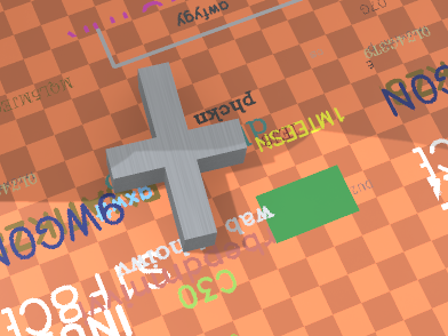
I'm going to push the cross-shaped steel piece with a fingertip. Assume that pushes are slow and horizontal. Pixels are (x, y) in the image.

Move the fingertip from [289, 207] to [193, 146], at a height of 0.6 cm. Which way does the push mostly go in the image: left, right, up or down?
left

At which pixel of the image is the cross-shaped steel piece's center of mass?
[175, 156]

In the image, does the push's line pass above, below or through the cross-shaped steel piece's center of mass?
Above it

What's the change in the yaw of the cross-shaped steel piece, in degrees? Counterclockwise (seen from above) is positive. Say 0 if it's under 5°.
29
